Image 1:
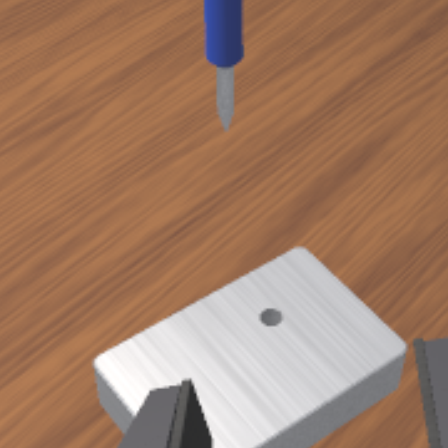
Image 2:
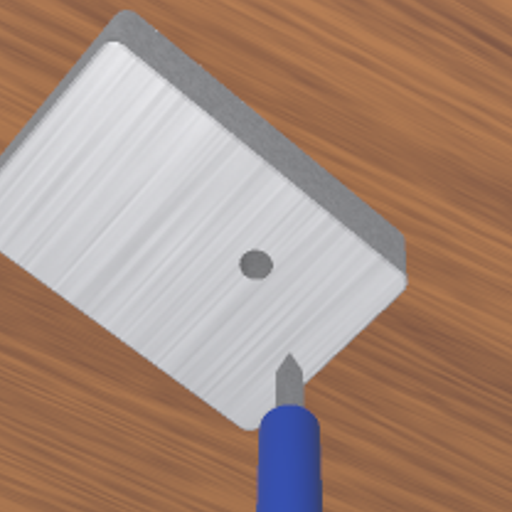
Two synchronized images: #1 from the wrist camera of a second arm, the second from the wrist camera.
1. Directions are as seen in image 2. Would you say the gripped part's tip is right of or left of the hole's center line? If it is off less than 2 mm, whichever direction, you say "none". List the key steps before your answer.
Tip at [289, 354], hole at [256, 265]
Gap along the axis ≈ 63.6 mm
Pushed straight in, it lands at [302, 193]
Its miss has a component of 38.5 px right
Scale that way ≈ 4.8 px/mm
Offset = 38.5 / 4.8 = 8.0 mm
So: right
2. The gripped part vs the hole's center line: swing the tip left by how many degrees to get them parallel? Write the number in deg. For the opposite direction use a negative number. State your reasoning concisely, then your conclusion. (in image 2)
Tip at [289, 354]
30 mm back along its center line: [289, 453]
If it were straight, that would be at [281, 457]
The difference has a component of 7.8 px right
At about 6.64 px/mm, that's 7.8 / 6.64 = 1.2 mm
Its back end leans asin(1.2 / 30) = 2° that way, so its tip points left
So: -2
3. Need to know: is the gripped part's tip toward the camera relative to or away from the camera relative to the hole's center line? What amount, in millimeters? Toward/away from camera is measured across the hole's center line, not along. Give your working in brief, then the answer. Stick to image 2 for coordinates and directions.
Image 2: tip at [289, 354], hole at [256, 265]
Image 1: tip at [226, 130], hole at [271, 317]
Let g be the gap along the axis, d the offset away from image 2's camera, and s the offset to the right in image 2
s ≈ 8.0 mm
In image 2 it looks 14.1 mm out along the axis: 0.47 g + 0.88 d - 0.02 s = 14.1
In image 1 it looks 49.4 mm out along the axis: 0.63 g - 0.2 d + 0.75 s = 49.4
Solving: g = 63.3 mm, d = -17.6 mm
So: toward, 17.6 mm
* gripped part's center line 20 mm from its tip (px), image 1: [224, 68]
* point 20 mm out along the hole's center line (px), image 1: [273, 274]
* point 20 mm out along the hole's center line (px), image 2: [250, 311]
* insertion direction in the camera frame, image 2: [0.05, -0.55, 0.84]
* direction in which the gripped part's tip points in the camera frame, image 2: [0.01, -0.52, 0.85]
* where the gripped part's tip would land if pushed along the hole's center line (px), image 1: [225, 285]
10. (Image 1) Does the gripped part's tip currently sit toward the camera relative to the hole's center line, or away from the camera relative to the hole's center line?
away
